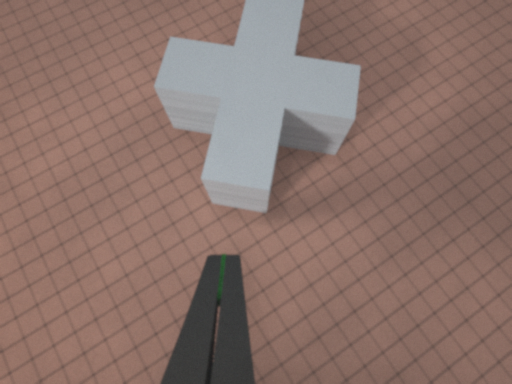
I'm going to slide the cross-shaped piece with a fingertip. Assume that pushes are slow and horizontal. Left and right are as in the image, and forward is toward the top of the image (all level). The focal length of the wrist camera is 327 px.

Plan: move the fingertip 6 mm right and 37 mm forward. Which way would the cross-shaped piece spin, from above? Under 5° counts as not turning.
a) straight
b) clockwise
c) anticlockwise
a

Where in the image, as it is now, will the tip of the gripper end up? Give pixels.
(239, 172)
